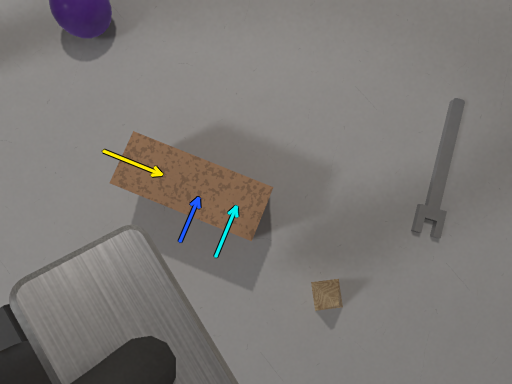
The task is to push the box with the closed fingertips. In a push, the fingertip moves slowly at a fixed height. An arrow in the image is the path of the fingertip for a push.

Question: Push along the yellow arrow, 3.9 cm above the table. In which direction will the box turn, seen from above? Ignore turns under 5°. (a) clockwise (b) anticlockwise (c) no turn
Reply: c

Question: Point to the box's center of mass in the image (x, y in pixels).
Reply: [198, 190]
